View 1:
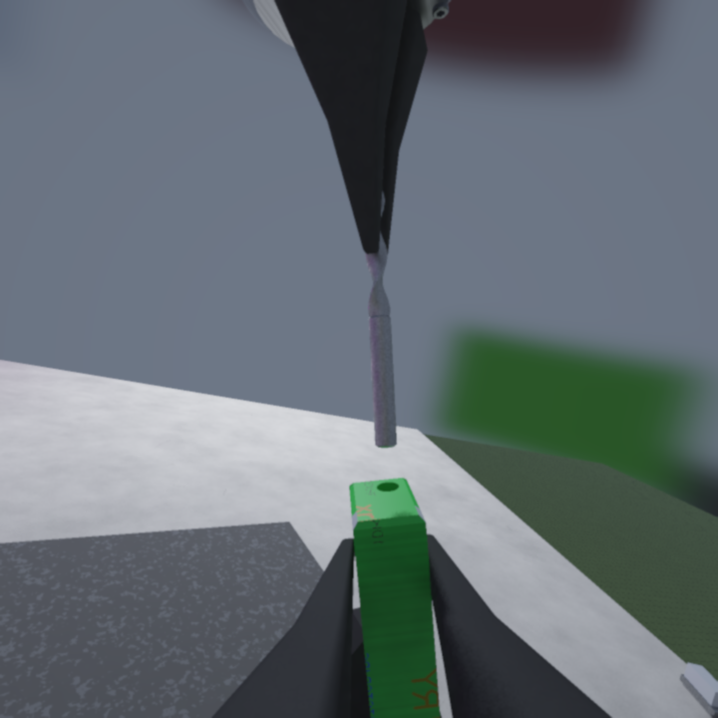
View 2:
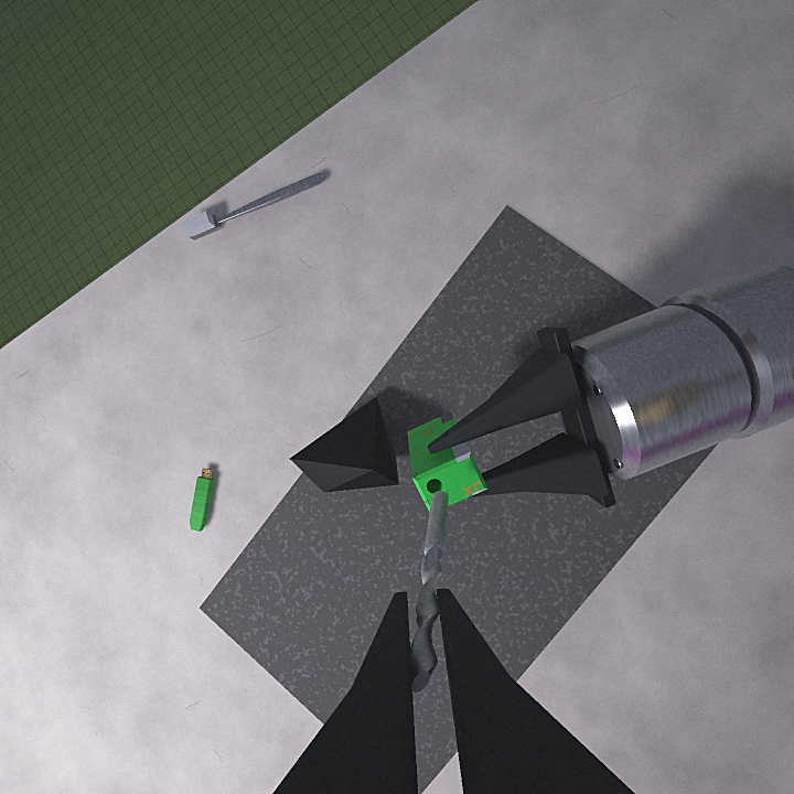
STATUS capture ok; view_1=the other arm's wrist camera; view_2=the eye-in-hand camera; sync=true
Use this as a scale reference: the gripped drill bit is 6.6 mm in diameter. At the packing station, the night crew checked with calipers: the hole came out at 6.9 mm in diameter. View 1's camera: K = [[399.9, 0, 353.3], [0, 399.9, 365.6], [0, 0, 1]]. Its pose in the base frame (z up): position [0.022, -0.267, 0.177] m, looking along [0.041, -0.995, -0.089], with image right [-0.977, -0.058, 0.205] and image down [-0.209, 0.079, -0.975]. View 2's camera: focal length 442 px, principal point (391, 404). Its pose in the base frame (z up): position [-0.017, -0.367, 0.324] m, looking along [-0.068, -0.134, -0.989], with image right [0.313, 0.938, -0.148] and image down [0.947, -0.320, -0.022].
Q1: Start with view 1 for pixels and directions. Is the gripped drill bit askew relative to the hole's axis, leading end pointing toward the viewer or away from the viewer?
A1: Toward
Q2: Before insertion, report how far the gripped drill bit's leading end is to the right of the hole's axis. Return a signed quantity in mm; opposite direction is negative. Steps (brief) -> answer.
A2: Leading end at (386, 446), hole at (387, 486)
Gap along the axis ≈ 13.2 mm
Pushed straight in, it lands at (389, 488)
Its miss has a component of 1.6 px to the right
Scale that way ≈ 3.31 px/mm
Offset = 1.6 / 3.31 = 0.5 mm
So: 0.5
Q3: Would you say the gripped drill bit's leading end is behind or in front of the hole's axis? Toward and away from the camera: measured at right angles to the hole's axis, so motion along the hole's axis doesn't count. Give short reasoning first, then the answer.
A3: View 1: leading end at (386, 446), hole at (387, 486)
View 2: leading end at (440, 497), hole at (434, 486)
Let g be the gap along the axis, d the offset away from view 1's camera, and s the offset to the right in view 1
s ≈ 0.5 mm
In view 1 it looks 11.4 mm out along the axis: 0.91 g + 0.41 d = 11.4
In view 2 it looks 1.3 mm across the axis (right is positive): -0.99 d - 0.13 s = 1.3
Solving: g = 13.1 mm, d = -1.4 mm
So: In front
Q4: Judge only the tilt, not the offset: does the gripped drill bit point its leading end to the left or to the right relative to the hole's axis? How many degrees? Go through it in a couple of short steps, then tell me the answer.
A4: Leading end at (386, 446)
50 mm back along its center line: (377, 279)
If it were straight, that would be at (371, 275)
The difference has a component of 5.9 px to the right
At about 3.45 px/mm, that's 5.9 / 3.45 = 1.7 mm
Its rear end leans asin(1.7 / 50) = 2° that way, so its leading end points to the left
So: 2 degrees left
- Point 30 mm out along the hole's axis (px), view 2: (441, 520)
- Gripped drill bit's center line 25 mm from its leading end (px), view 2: (436, 530)
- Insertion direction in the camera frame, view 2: [0.01, -0.24, 0.97]
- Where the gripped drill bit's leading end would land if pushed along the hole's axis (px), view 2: (437, 484)
